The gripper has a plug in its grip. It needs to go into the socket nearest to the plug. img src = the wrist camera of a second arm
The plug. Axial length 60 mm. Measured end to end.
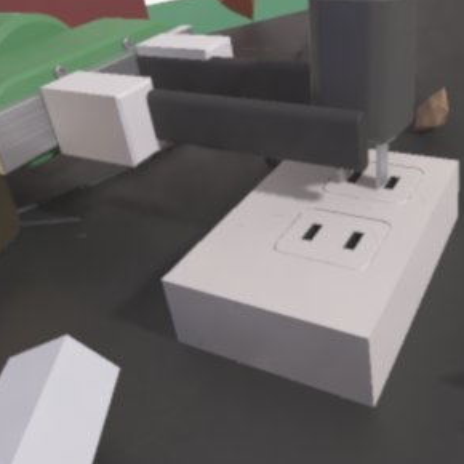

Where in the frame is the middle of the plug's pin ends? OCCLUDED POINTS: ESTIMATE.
x=363, y=181
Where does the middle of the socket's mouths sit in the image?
x=373, y=179
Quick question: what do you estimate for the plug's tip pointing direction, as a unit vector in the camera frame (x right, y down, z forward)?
[0.03, 0.94, 0.35]
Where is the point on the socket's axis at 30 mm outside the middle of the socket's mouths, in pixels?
x=367, y=93
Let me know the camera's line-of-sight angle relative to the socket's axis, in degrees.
59°
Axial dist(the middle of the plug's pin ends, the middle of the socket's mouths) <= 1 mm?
Yes
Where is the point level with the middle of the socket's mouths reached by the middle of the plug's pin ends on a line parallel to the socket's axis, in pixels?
x=363, y=182
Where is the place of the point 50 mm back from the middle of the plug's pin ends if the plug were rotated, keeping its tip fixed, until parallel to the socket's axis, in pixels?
x=352, y=27
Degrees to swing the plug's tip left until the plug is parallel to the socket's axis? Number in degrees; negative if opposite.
-4
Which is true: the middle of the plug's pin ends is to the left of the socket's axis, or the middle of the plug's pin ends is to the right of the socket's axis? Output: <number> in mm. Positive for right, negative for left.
-3.2
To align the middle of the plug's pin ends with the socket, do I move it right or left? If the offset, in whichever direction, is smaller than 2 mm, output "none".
Right
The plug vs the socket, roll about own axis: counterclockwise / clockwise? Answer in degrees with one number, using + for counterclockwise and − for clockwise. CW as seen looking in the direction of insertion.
-1
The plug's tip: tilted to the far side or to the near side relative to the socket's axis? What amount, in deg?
Near side, 6°
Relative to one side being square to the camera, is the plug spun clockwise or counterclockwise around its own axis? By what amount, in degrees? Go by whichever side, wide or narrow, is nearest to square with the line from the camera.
Clockwise, 22°
